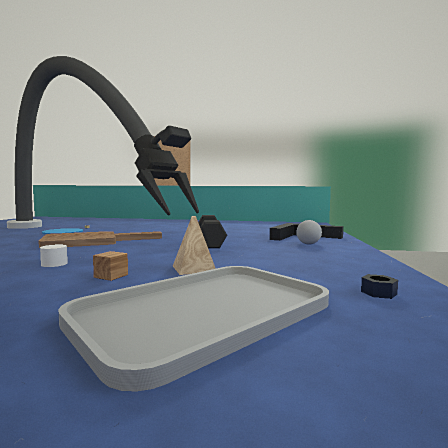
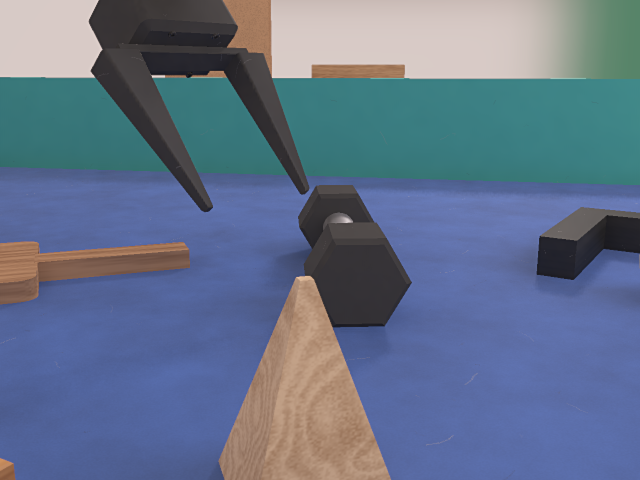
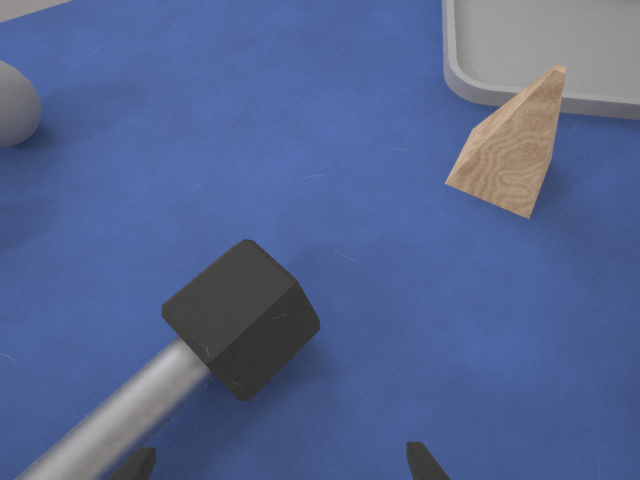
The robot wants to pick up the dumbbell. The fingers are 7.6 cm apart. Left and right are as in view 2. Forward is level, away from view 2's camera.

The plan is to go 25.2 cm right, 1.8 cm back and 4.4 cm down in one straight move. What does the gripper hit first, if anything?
The dumbbell
